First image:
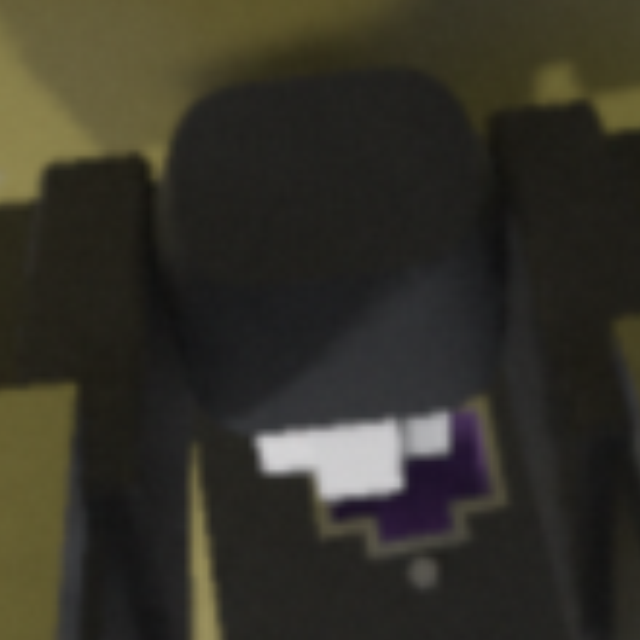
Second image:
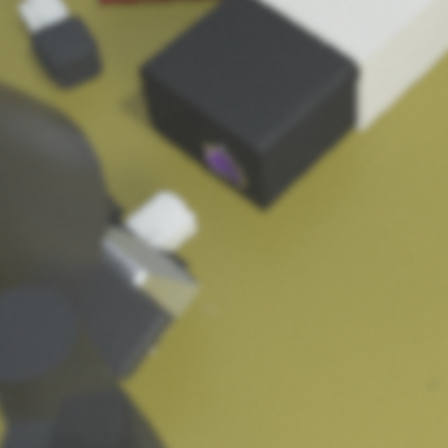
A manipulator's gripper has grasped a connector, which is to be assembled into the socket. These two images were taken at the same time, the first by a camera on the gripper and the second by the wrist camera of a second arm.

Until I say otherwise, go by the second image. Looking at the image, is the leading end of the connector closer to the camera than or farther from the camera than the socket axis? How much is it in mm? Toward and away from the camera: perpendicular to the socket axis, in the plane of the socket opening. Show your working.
The second image: tip at (180, 210), socket at (224, 166)
The first image: tip at (351, 415), socket at (404, 466)
Let g be the gap along the axis, d the offset away from the second image's camera, and s the offset downward in the second image
s ≈ 0.9 mm
In the second image it looks 17.0 mm out along the axis: 0.92 g + 0.38 d = 17.0
In the first image it looks 3.7 mm out along the axis: 0.35 g + 0.83 d + 0.44 s = 3.7
Solving: g = 20.4 mm, d = -4.6 mm
Answer: Closer, 4.6 mm

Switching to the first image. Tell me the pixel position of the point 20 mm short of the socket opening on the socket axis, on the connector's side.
(389, 361)

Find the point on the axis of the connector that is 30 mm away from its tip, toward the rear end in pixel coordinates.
(324, 192)

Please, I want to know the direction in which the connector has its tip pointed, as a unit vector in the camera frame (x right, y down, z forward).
[0.04, 0.60, 0.80]

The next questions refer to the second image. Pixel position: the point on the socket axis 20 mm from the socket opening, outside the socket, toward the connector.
(174, 210)

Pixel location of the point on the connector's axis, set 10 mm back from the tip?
(153, 233)

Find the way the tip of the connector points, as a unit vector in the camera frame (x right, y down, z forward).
[0.67, -0.63, 0.39]

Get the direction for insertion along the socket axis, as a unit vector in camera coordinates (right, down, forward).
[0.65, -0.65, 0.40]

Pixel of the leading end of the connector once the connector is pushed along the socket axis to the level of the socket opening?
(231, 164)

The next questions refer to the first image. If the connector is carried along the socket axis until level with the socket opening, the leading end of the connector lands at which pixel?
(372, 515)

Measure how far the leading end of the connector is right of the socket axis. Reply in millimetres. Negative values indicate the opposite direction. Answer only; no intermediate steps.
-3.0

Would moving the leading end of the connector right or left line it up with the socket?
Right
